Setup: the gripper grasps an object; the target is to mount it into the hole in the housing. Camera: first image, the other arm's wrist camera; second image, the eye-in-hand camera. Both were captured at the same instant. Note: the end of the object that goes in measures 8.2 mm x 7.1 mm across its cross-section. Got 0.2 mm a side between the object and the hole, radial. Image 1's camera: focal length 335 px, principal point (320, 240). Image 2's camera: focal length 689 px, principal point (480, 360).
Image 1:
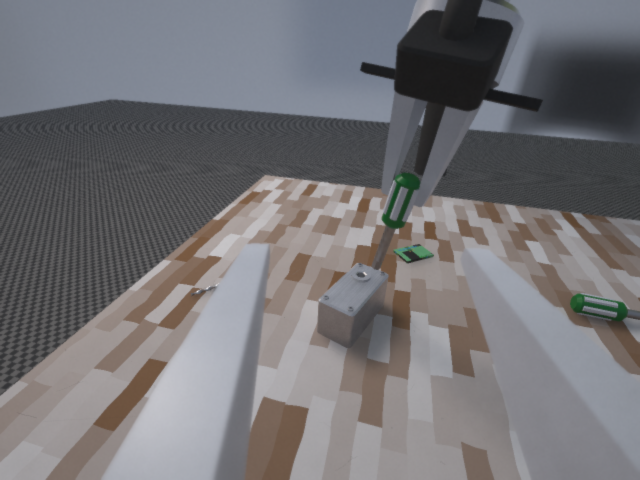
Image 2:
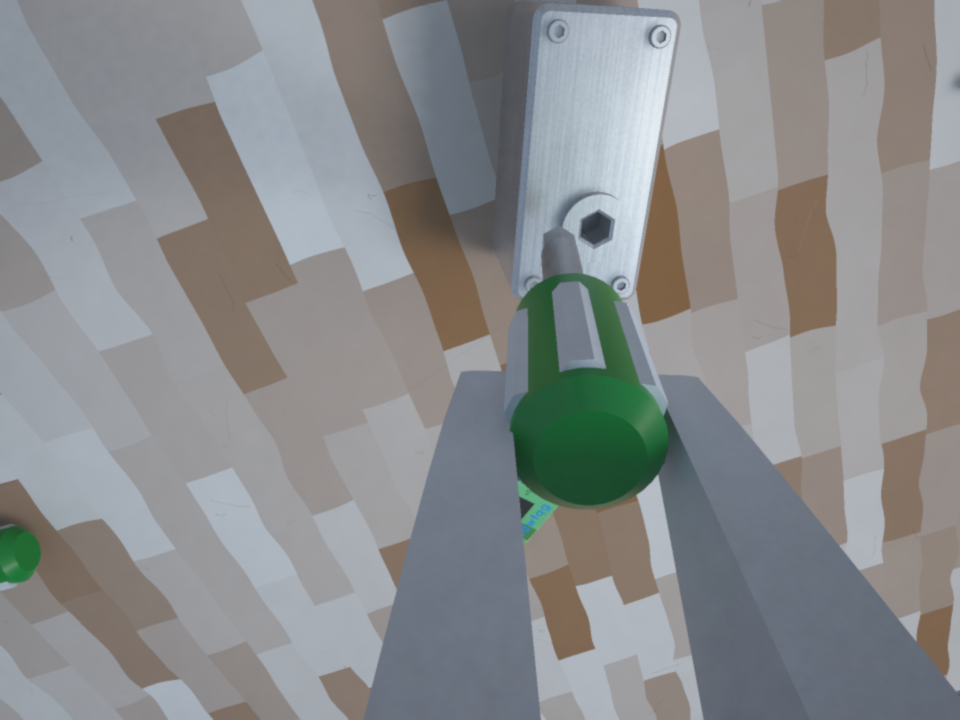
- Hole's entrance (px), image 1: (361, 274)
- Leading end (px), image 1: (375, 267)
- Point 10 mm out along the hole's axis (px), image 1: (362, 265)
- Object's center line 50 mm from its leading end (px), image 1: (393, 221)
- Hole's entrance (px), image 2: (596, 229)
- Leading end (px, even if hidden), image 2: (557, 242)
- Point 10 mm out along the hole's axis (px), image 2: (607, 242)
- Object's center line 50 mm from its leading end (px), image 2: (570, 327)
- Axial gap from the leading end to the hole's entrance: 14.1 mm
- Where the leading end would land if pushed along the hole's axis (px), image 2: (545, 224)
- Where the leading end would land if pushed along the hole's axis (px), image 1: (373, 280)
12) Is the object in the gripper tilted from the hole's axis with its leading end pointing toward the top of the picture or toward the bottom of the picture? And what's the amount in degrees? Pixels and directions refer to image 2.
Down, 2 degrees
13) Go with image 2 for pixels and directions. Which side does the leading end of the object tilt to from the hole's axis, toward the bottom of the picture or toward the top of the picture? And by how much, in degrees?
Down, 2 degrees
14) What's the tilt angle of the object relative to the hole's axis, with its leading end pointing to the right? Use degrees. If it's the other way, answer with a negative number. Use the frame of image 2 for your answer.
11
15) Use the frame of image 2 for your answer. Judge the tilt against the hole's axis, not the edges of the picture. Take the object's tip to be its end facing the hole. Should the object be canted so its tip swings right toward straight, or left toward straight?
Left
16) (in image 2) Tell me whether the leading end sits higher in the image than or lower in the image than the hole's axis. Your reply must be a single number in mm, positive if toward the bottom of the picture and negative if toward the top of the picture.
-1.9
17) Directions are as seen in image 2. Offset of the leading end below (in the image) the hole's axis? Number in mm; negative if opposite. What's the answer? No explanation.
-1.9
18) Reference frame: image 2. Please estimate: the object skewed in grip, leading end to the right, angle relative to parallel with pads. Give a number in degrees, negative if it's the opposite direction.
4
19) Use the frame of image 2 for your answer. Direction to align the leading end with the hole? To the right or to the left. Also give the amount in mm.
Right, 13.4 mm
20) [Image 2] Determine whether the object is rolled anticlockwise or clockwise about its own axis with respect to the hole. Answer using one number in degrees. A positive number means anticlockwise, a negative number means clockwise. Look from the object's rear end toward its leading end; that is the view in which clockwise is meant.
2
